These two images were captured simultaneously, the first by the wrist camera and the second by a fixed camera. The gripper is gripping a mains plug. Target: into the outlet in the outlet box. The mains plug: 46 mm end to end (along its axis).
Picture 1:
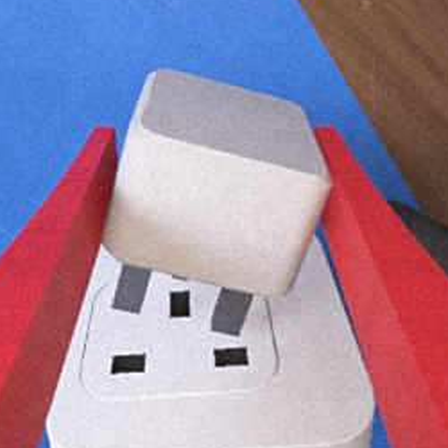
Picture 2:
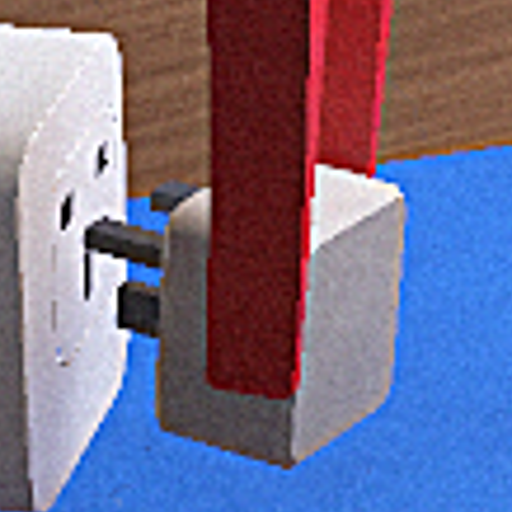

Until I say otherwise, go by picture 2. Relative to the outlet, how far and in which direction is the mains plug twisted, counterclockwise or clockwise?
It's twisted 4° clockwise.
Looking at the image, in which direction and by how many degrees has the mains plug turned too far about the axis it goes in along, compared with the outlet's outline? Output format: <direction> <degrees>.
clockwise 4
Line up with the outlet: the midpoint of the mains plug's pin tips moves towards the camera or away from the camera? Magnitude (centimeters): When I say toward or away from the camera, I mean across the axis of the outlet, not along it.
0.22 cm towards
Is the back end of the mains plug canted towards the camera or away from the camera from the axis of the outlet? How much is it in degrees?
15° towards
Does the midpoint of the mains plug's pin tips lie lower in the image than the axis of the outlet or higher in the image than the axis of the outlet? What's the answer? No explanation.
Lower
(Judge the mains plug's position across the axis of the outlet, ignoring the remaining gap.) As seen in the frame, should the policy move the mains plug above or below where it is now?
Above
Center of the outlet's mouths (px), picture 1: (179, 327)
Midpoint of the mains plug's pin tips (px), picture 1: (178, 290)
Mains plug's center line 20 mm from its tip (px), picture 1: (200, 218)
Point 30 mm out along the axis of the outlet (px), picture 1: (172, 218)
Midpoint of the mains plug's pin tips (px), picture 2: (123, 263)
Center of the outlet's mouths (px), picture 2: (86, 234)
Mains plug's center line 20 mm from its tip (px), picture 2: (221, 291)
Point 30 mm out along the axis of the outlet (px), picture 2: (253, 249)
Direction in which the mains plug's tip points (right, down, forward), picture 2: [-0.88, -0.26, 0.39]
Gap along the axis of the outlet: 0.65 cm
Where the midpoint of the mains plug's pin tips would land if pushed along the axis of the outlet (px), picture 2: (87, 259)
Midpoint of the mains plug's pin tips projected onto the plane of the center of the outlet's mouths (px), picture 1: (179, 311)
